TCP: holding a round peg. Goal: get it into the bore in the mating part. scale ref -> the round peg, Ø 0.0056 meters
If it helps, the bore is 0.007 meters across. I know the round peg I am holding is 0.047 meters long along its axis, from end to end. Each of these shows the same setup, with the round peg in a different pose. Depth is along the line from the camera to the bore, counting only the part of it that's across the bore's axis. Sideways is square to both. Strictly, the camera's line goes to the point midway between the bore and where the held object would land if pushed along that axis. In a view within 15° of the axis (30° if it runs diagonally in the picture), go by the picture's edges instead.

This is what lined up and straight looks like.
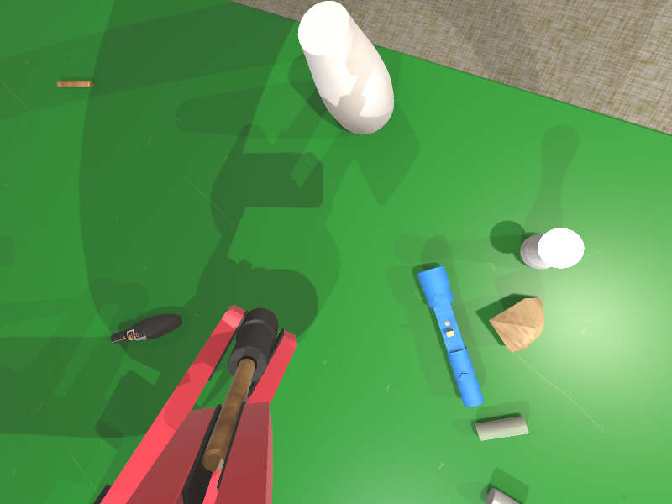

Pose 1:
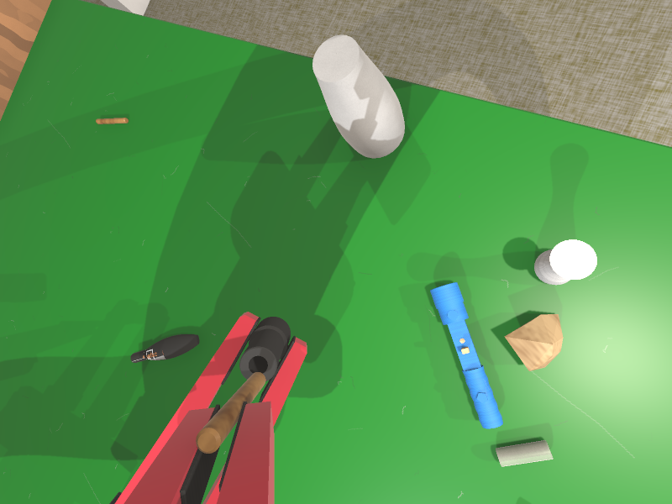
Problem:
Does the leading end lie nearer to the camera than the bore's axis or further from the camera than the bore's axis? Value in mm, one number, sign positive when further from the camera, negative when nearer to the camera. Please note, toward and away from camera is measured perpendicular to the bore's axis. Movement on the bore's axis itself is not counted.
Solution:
+3.5
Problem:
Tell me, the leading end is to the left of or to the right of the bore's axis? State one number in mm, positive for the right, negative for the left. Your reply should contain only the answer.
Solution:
+2.1
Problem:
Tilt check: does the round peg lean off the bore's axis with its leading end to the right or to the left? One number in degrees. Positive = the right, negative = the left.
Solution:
+6
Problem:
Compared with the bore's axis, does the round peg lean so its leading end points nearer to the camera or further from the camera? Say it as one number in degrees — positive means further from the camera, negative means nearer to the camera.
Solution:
+5
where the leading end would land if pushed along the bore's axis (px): (259, 376)

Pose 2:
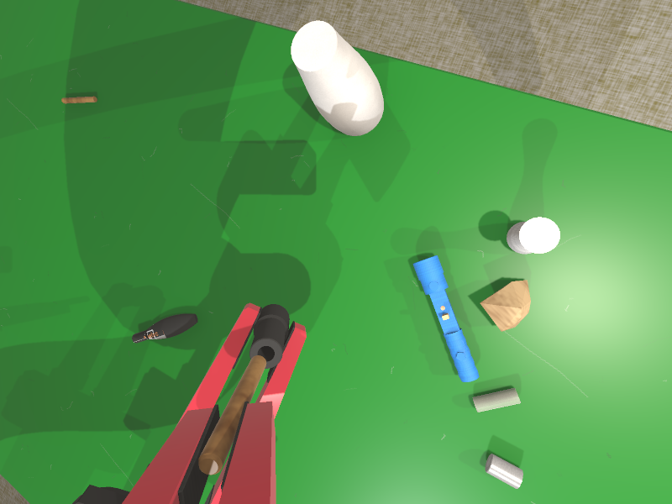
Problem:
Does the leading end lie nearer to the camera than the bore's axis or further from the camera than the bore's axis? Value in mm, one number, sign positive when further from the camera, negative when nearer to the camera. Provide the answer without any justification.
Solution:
-6.7
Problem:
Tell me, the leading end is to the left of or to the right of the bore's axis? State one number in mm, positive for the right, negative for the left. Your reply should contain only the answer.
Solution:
-1.9
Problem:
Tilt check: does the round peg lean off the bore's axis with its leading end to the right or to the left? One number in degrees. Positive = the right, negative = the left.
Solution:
+6
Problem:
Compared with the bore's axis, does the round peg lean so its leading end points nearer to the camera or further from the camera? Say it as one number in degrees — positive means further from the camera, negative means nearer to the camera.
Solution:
-3
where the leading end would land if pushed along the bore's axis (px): (264, 337)

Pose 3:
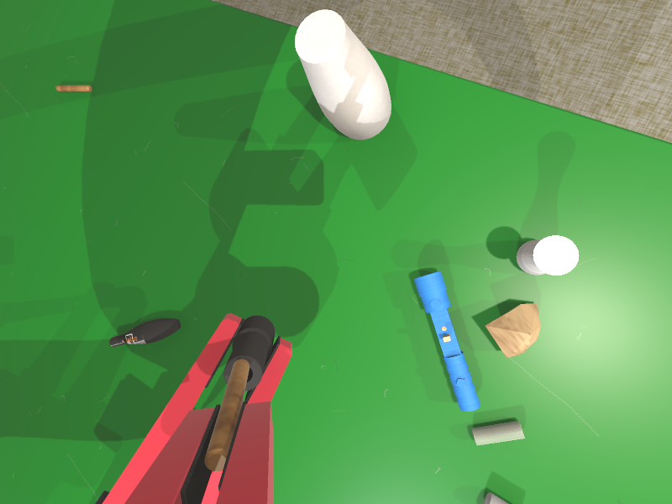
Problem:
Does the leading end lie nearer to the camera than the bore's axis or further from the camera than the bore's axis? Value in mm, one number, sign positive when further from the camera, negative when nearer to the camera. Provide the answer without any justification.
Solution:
-3.4
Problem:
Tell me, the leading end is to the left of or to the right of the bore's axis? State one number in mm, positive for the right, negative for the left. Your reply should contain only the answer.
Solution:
-1.4
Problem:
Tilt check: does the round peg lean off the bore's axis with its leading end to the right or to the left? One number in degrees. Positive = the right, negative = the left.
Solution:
-3
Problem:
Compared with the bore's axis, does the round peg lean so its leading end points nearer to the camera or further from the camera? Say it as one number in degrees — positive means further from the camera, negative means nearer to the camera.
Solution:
+1
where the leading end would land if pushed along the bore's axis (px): (242, 364)

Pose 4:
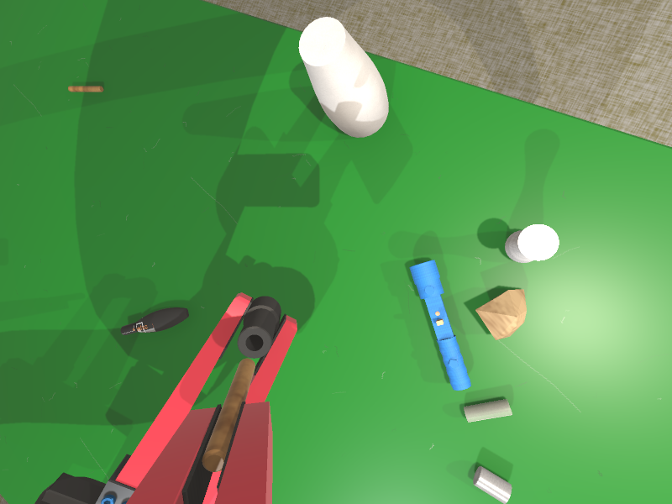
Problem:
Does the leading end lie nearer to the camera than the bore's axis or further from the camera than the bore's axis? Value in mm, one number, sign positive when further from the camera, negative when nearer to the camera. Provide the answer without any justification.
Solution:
+0.6
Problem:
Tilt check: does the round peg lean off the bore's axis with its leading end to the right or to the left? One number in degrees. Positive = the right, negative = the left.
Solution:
0
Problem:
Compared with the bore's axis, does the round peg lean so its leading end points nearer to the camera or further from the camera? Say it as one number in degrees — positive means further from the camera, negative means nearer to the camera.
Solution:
0
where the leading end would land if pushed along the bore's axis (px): (254, 344)

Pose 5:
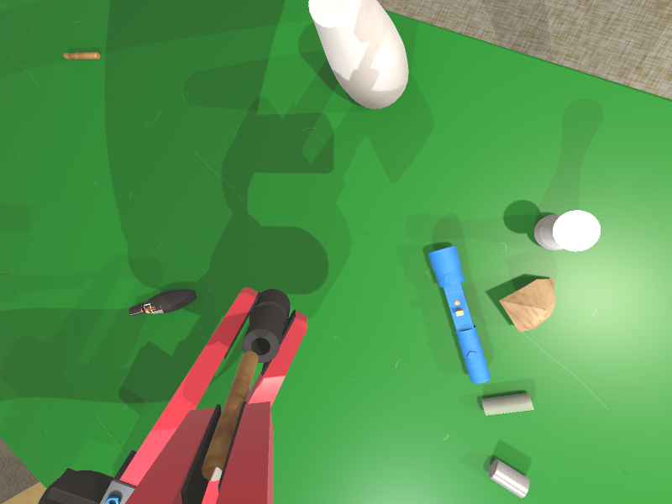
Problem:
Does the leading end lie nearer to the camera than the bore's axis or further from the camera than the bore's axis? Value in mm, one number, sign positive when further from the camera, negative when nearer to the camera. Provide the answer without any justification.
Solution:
+1.8
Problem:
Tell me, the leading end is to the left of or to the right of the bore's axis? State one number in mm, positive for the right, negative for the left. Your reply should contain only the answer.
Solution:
-2.3
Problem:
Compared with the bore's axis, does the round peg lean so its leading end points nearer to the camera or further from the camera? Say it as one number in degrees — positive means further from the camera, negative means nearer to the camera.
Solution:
-2
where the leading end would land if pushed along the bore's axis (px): (253, 349)

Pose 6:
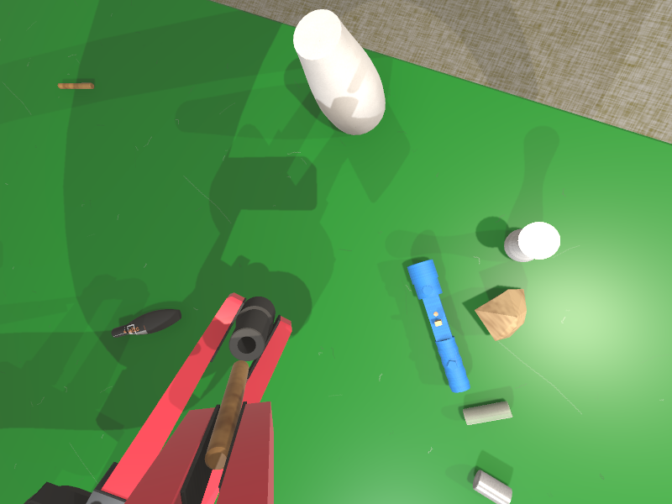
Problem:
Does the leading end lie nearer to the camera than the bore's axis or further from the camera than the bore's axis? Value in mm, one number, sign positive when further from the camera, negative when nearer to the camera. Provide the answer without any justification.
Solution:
+3.0
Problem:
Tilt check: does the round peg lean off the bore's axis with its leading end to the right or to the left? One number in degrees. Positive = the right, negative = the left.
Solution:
-2
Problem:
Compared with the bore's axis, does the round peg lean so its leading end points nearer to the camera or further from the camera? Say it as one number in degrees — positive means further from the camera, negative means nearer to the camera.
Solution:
+2
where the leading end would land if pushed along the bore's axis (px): (245, 352)

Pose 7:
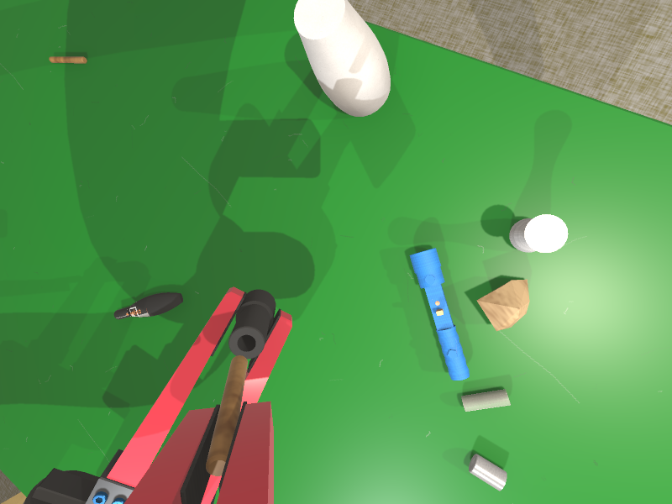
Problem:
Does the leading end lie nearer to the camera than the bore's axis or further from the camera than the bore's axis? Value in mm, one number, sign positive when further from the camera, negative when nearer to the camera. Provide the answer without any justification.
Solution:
+1.4
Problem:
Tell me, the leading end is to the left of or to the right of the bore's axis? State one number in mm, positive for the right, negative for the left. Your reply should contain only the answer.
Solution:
-0.4
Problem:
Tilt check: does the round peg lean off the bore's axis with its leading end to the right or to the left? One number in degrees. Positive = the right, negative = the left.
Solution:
-3
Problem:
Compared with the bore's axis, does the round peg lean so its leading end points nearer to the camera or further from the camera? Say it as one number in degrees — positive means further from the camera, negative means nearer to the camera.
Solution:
+2
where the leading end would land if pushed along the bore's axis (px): (244, 346)
